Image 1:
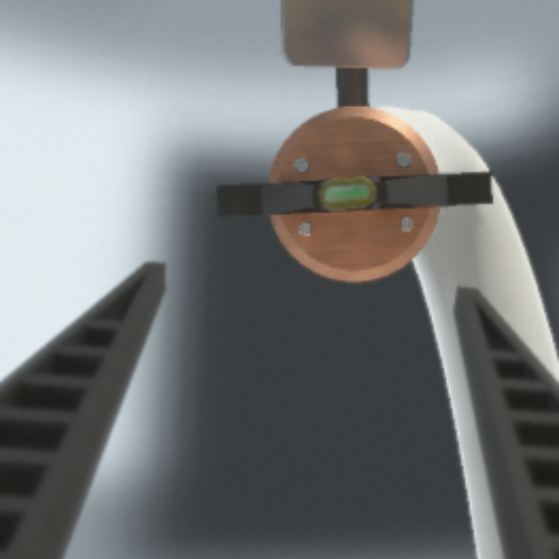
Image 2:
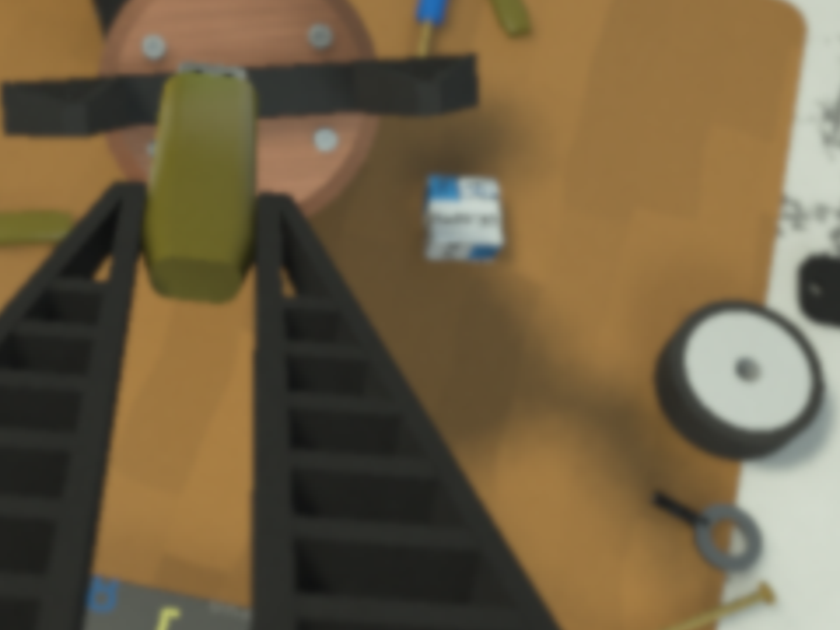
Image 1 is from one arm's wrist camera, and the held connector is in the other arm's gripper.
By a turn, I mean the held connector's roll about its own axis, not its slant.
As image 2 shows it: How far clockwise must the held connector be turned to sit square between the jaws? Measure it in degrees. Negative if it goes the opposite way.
-2

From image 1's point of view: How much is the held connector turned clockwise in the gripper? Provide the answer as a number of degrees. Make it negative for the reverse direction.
-2

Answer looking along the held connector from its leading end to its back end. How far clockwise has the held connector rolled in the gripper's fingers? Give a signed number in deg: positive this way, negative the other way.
-2

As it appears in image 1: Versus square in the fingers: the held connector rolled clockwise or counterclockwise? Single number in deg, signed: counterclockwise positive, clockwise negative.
2
